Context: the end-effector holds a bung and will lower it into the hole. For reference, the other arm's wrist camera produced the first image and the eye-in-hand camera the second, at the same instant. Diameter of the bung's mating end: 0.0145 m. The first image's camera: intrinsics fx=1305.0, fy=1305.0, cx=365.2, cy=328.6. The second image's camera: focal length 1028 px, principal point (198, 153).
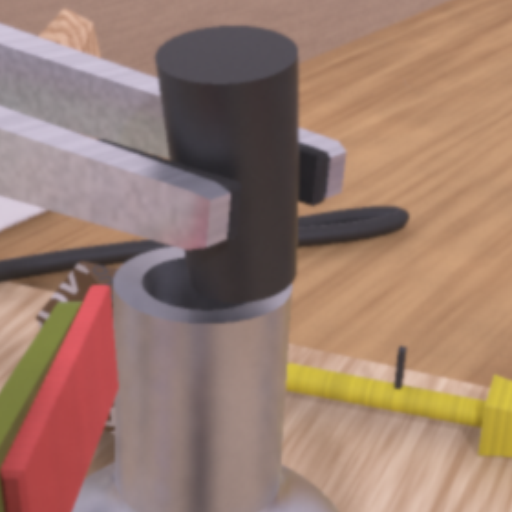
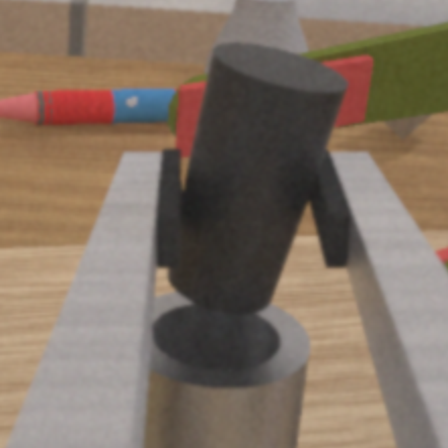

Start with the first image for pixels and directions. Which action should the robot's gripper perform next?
Tilt the bung's top 6 degrees right and 7 degrees away from the camera, pivoting on its tip. Shift the bung 4.7 mm left and 3.7 mm away from the camera. Then slide it straight in.
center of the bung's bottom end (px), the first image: (242, 272)
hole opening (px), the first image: (203, 282)
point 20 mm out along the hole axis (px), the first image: (207, 127)
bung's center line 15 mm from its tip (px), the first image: (234, 161)
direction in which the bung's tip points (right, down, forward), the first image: [0.01, 0.81, 0.58]
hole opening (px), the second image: (215, 335)
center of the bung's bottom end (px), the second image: (219, 285)
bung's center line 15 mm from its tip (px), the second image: (250, 173)
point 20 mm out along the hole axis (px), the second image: (231, 175)
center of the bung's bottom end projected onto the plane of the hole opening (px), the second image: (217, 309)
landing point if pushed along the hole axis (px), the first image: (241, 297)
